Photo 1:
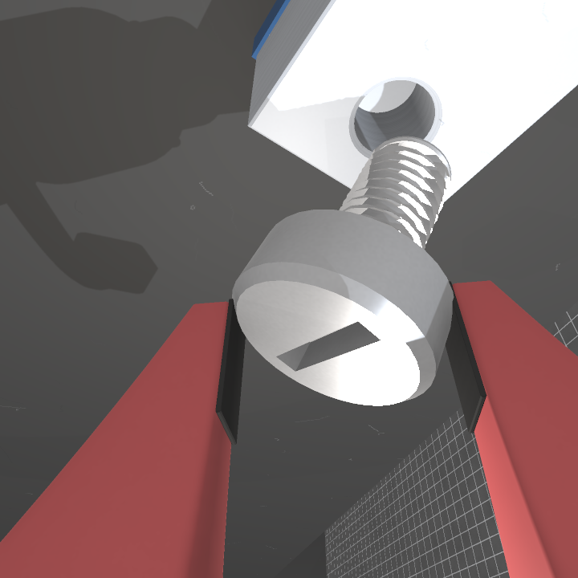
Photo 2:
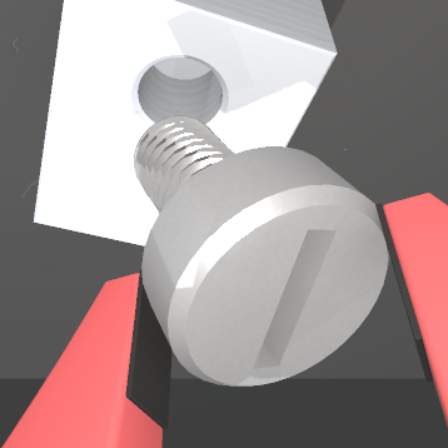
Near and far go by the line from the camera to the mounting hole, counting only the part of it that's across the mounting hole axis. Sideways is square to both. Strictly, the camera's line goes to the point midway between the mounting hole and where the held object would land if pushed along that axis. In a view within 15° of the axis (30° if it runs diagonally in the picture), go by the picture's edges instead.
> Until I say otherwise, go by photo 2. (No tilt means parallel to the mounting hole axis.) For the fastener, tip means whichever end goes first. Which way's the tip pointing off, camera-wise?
Away from the camera.

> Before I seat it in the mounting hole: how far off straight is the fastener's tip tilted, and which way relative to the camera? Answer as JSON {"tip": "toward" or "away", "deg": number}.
{"tip": "away", "deg": 14.6}

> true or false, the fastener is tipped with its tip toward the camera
false

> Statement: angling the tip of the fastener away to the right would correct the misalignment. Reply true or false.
true

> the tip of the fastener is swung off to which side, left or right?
left
